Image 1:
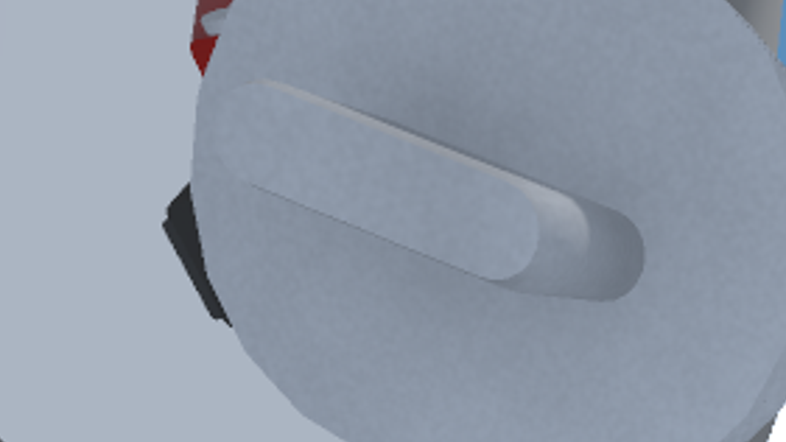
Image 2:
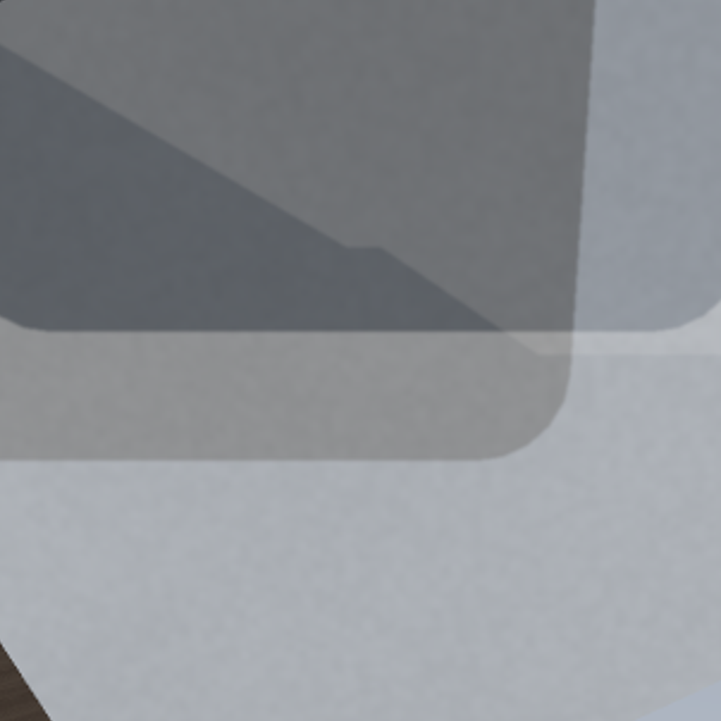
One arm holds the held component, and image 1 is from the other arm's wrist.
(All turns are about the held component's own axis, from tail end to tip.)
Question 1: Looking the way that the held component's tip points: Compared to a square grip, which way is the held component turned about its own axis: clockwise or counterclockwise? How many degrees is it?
27 degrees counterclockwise
